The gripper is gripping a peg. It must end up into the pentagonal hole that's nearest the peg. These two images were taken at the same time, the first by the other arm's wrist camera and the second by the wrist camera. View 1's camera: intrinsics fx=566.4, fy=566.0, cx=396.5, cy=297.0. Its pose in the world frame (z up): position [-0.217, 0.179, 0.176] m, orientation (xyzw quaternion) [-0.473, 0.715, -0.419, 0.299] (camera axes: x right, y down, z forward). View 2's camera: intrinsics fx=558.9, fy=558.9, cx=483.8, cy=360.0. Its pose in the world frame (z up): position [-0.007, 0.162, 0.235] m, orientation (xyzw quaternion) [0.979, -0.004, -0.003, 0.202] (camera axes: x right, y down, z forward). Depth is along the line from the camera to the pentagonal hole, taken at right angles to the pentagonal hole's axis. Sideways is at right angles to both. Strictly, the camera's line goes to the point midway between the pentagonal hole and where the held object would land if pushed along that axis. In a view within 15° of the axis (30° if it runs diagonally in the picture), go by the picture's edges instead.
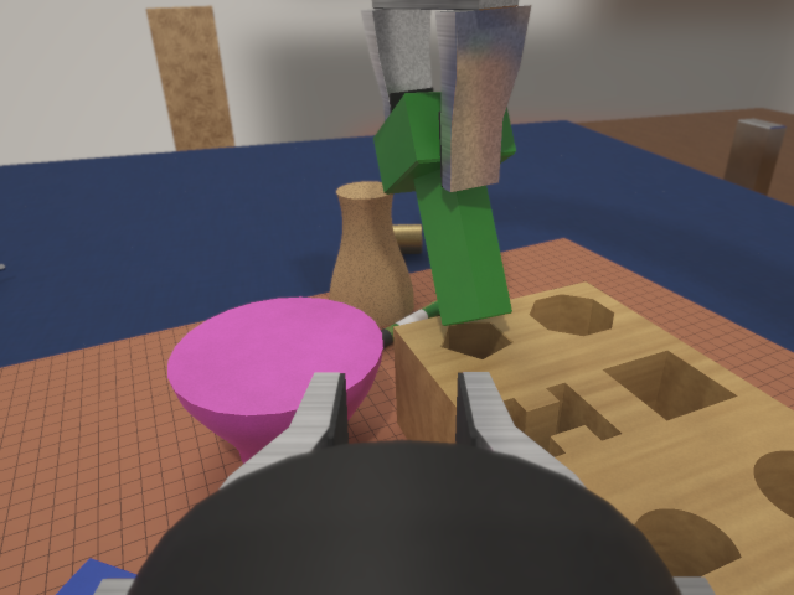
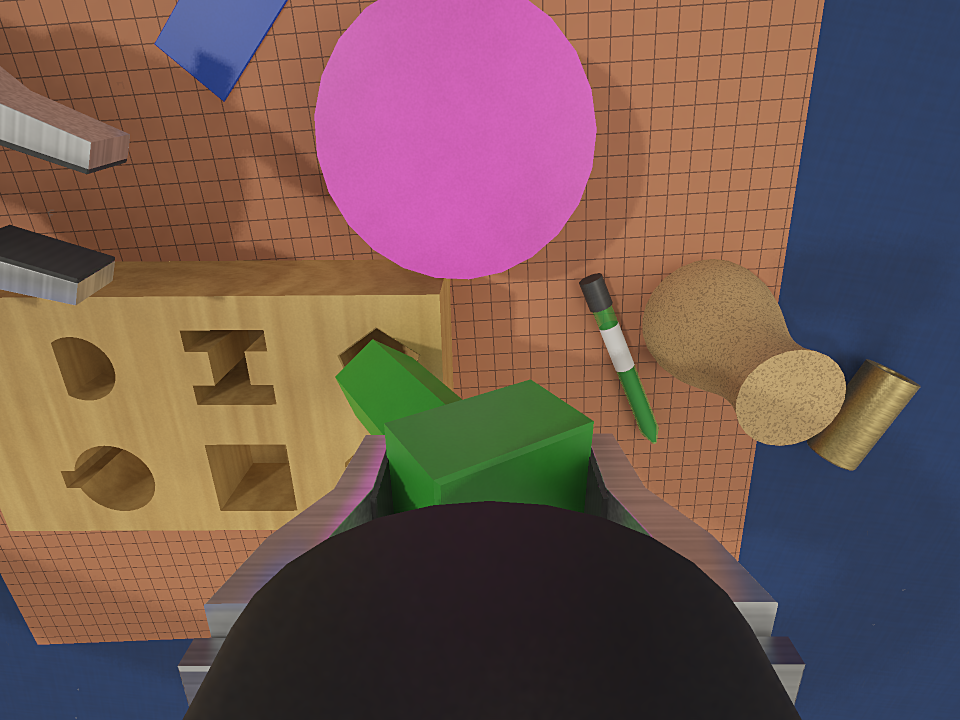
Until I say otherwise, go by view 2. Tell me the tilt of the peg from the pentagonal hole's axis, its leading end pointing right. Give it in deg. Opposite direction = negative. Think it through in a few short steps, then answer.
Leading end at [375, 378]
50 mm back along its center line: [444, 449]
If it were straight, that would be at [340, 459]
The difference has a component of 92.7 px right
At about 3.73 px/mm, that's 92.7 / 3.73 = 24.9 mm
Its tail end leans asin(24.9 / 50) = 30° that way, so its leading end points left
=> -30
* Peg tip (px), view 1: [475, 319]
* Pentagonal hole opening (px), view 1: [475, 338]
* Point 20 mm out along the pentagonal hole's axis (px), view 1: [476, 294]
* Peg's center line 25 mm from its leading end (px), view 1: [463, 258]
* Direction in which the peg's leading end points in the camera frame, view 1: [0.19, 0.98, -0.05]
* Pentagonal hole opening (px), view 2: [379, 367]
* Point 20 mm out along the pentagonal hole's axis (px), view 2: [369, 392]
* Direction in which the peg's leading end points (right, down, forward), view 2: [-0.53, -0.37, 0.77]
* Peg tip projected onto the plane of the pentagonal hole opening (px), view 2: [379, 367]
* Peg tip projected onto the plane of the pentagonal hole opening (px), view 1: [475, 338]
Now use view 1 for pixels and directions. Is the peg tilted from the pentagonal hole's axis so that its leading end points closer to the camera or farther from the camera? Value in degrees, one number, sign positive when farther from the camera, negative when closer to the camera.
-30
